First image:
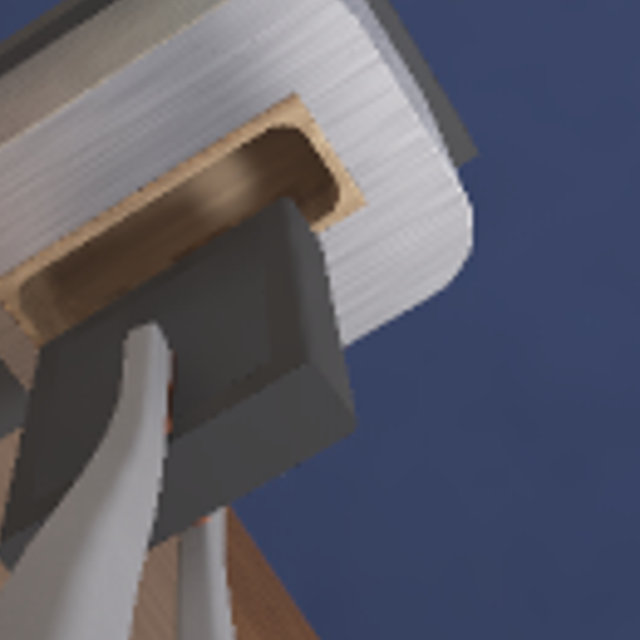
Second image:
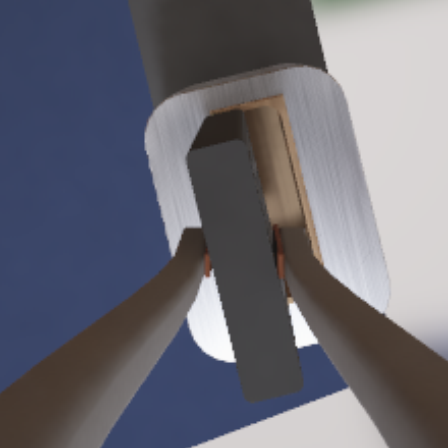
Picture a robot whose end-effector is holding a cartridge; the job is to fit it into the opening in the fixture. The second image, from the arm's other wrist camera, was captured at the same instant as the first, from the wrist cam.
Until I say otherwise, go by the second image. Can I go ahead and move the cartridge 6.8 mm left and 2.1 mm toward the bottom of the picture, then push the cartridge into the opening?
Not yet. That move goes the wrong way. Move the cartridge 6.8 mm right and 2.1 mm toward the bottom of the picture. Then guide it straight in.
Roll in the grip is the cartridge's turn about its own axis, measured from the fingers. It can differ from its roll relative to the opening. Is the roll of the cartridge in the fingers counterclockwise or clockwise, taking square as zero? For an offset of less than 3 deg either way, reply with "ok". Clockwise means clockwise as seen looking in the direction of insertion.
counterclockwise
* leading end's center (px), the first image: [179, 300]
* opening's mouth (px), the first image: [176, 247]
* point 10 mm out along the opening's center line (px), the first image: [174, 276]
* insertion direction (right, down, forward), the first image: [-0.05, -0.45, 0.89]
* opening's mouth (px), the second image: [270, 203]
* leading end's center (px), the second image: [243, 196]
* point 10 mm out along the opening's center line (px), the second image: [272, 213]
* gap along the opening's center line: 2.3 mm
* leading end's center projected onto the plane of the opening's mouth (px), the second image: [243, 194]
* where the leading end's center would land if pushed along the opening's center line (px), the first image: [179, 293]
